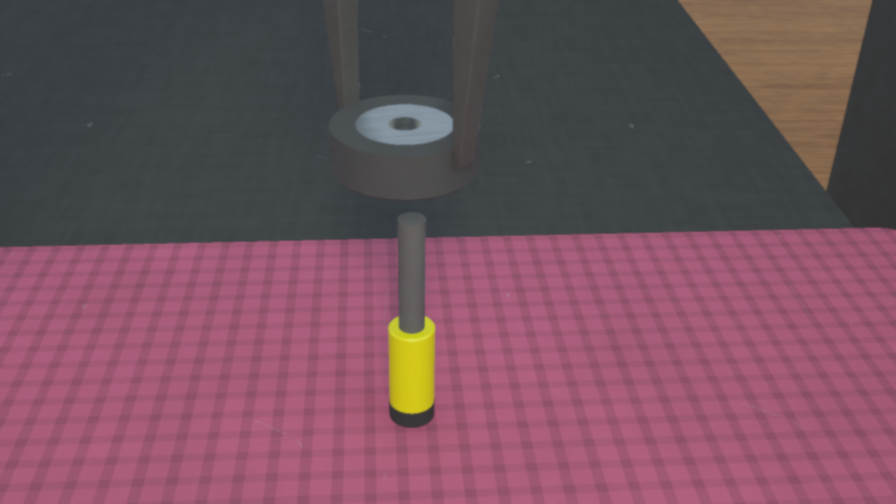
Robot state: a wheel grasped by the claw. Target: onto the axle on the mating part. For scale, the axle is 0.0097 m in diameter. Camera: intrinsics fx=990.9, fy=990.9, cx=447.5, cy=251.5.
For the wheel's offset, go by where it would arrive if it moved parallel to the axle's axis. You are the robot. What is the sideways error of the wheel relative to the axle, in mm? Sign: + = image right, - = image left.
-2.1 mm
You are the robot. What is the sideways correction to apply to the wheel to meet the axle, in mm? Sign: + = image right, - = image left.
+2.1 mm
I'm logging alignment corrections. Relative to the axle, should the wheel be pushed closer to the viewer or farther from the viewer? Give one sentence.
It should be pushed farther from the viewer.
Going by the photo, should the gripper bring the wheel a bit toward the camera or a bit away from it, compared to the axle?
A bit away from the camera, 1.8 mm.
